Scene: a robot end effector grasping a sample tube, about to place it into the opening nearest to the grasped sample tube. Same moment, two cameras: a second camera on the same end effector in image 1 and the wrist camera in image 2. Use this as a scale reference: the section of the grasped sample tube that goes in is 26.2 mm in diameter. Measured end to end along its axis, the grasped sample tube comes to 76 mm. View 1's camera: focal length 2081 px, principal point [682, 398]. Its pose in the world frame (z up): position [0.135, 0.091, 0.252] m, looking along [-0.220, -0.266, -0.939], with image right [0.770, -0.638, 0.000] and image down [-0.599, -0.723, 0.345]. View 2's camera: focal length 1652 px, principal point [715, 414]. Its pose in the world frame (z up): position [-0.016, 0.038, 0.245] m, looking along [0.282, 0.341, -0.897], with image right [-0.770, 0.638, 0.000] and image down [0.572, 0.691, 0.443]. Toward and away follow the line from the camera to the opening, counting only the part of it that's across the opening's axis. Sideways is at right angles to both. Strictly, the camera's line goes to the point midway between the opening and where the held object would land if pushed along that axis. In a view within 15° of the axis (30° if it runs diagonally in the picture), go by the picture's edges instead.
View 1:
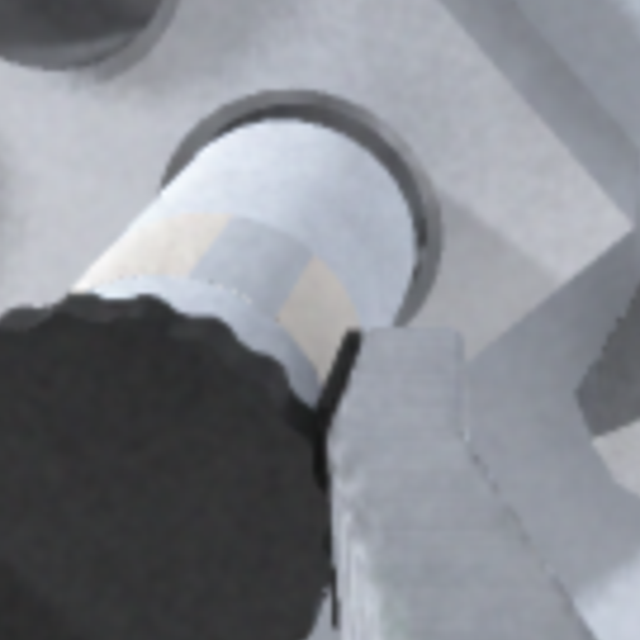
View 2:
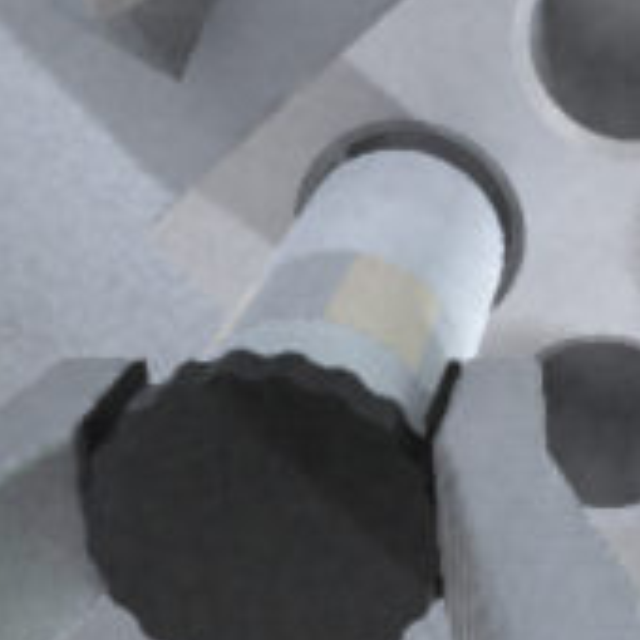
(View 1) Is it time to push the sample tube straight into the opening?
Yes. It's lined up and straight, so slide it straight in.
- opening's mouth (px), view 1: [299, 230]
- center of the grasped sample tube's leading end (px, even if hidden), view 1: [292, 240]
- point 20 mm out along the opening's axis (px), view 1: [264, 285]
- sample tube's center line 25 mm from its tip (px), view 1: [245, 312]
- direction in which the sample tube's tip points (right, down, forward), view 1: [0.00, -0.34, 0.94]
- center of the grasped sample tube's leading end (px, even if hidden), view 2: [405, 243]
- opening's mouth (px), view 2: [410, 231]
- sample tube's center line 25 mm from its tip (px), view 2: [369, 317]
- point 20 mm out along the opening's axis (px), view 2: [383, 286]
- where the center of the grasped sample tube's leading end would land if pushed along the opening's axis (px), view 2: [410, 232]
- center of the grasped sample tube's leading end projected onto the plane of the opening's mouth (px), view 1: [299, 229]
